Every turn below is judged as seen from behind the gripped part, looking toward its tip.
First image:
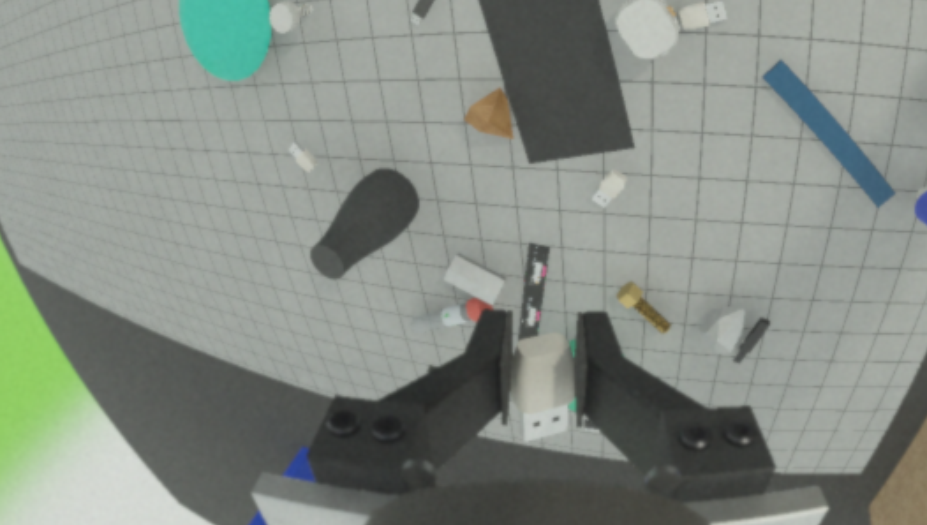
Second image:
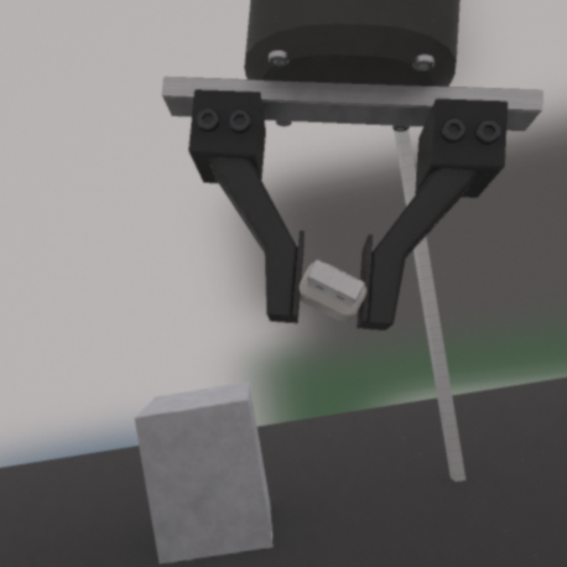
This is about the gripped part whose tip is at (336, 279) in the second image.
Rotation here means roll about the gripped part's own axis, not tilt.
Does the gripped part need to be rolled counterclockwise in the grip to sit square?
No
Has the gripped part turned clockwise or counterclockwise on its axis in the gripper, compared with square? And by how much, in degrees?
22° counterclockwise
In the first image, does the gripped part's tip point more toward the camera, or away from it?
Away
